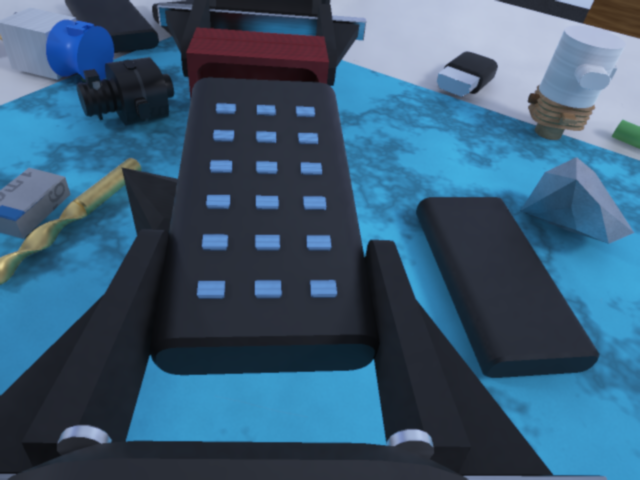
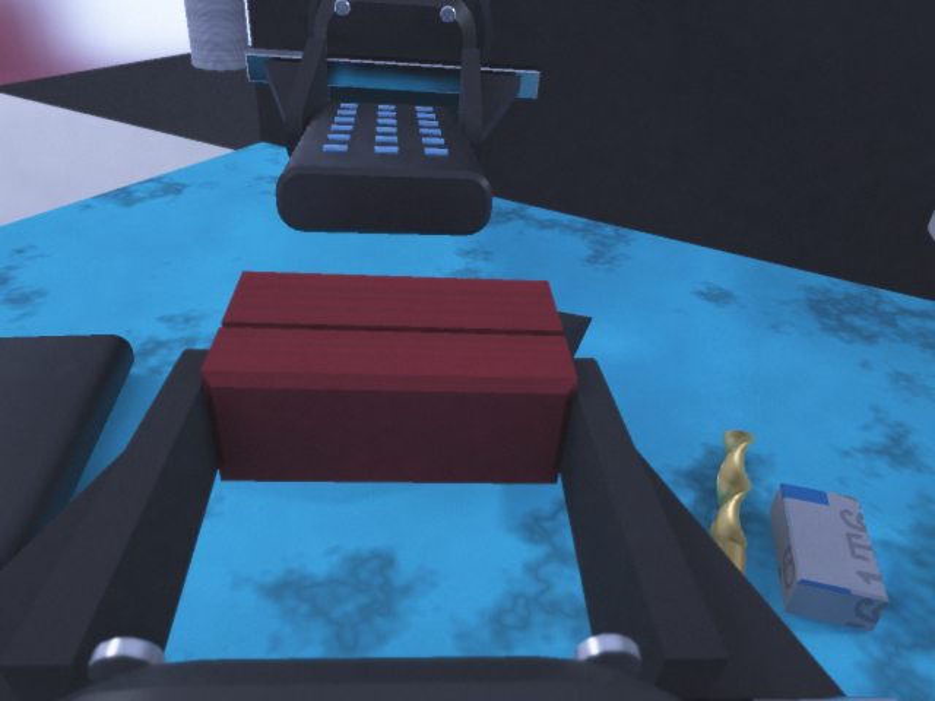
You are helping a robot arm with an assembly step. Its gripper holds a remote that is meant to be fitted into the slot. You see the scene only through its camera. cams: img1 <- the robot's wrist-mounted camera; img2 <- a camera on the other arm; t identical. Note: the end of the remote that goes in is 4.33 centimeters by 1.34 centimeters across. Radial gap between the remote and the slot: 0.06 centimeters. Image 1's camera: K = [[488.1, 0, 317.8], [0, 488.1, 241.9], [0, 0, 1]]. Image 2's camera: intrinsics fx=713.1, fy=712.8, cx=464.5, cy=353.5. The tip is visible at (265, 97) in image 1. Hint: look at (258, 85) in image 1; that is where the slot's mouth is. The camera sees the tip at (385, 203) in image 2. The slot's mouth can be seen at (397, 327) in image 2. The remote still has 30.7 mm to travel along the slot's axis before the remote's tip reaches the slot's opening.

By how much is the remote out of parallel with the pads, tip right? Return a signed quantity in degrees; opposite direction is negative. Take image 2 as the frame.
3

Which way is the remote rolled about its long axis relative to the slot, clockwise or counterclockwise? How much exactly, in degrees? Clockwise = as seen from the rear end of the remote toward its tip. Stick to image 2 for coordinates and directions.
0°

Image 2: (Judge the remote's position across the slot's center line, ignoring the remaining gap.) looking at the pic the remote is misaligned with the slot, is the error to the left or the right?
to the left

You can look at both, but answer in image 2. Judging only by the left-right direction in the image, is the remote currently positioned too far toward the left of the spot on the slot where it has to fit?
Yes

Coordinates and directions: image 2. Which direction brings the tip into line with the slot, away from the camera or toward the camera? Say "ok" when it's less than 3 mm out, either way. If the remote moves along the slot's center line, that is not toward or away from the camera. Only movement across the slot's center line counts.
Away

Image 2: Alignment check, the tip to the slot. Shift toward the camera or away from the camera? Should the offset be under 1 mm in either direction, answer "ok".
Away

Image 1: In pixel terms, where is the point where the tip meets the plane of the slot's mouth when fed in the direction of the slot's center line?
(267, 60)

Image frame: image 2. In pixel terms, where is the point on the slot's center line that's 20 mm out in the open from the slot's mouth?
(400, 271)

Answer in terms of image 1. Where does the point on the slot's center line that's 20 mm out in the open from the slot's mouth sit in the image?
(256, 109)

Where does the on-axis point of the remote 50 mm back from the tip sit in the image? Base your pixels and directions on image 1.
(266, 214)

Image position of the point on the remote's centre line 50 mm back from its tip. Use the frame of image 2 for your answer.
(386, 151)

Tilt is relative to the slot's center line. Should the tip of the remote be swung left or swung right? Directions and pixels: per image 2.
It should be swung left.

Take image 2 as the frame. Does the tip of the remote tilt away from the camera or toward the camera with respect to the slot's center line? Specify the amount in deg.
Toward, 8°

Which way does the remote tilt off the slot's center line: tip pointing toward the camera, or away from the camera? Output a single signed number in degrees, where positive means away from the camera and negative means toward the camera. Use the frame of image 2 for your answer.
-8

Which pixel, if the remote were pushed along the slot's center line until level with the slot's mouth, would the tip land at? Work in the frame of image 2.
(378, 279)

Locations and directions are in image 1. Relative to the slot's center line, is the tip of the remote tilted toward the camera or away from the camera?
Toward

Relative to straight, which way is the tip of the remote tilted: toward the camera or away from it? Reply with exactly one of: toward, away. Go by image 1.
toward

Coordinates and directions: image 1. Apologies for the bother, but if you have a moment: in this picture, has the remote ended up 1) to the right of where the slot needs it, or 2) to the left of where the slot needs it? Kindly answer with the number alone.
1

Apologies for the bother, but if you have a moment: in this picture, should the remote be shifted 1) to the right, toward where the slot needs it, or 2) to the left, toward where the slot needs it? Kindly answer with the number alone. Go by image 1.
2
